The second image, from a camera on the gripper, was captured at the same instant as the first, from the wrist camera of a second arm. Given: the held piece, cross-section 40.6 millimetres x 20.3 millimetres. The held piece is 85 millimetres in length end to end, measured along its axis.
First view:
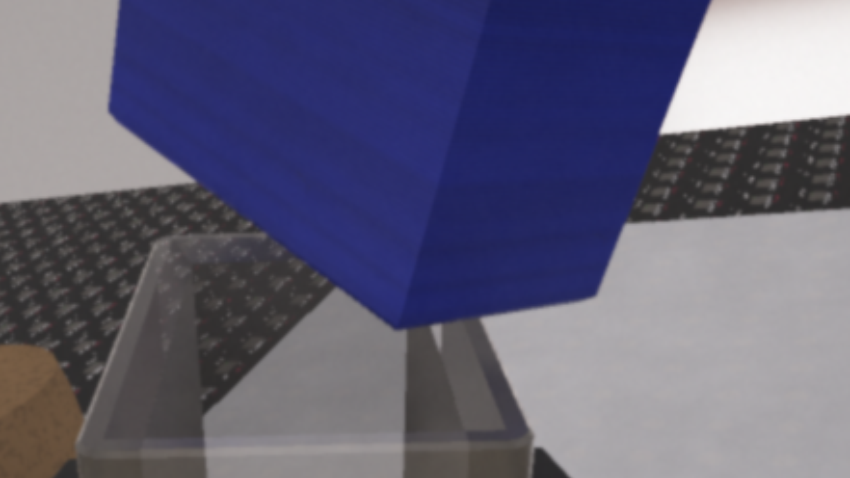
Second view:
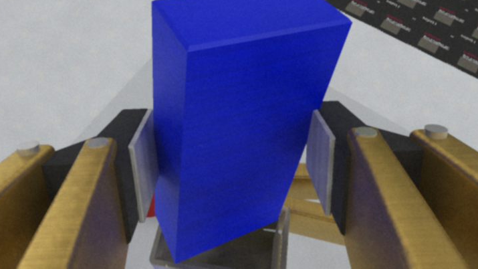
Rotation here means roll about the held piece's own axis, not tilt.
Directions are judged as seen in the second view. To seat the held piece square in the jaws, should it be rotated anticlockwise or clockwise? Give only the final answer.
Clockwise
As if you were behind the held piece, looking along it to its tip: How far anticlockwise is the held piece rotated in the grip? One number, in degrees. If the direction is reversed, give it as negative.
26
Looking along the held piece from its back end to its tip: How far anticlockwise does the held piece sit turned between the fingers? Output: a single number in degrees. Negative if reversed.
26
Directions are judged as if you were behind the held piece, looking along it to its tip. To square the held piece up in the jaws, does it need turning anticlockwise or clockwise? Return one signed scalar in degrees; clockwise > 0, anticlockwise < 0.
26
